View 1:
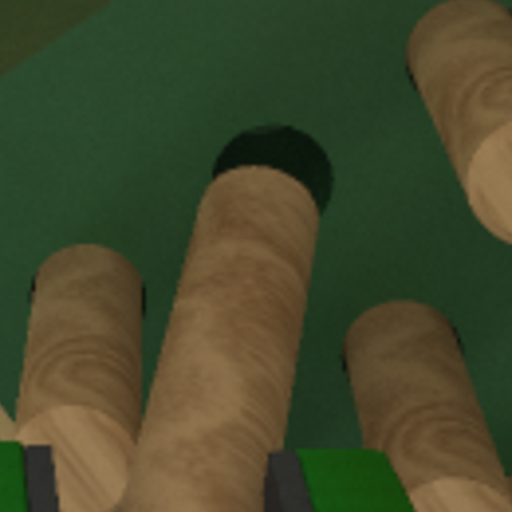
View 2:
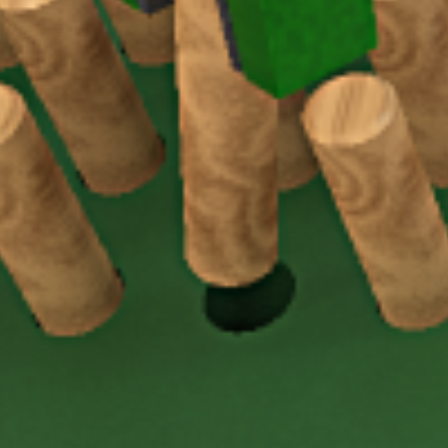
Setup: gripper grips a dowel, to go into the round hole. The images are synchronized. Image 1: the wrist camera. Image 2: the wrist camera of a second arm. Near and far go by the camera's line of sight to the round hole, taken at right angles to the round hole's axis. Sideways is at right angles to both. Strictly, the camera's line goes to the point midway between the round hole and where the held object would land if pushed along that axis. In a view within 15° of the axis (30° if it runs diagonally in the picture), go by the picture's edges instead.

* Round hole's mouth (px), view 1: (272, 181)
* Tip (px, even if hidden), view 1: (259, 211)
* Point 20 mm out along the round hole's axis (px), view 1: (289, 275)
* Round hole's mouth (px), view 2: (249, 294)
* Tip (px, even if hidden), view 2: (232, 256)
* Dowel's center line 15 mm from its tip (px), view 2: (229, 156)
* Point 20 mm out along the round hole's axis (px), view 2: (191, 174)
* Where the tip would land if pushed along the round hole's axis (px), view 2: (255, 303)
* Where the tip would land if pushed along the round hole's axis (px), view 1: (254, 176)

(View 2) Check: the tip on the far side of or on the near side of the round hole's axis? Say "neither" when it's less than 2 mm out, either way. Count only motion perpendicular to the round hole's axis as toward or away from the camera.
neither

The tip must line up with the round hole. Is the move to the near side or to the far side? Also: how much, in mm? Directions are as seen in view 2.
Far side, 1.5 mm

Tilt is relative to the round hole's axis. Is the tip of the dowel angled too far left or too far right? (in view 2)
Too far left

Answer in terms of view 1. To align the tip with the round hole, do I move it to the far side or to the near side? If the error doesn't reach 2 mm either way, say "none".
none

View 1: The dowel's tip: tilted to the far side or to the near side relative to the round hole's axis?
Near side

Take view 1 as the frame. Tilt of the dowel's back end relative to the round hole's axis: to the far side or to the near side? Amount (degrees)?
Far side, 10.2°
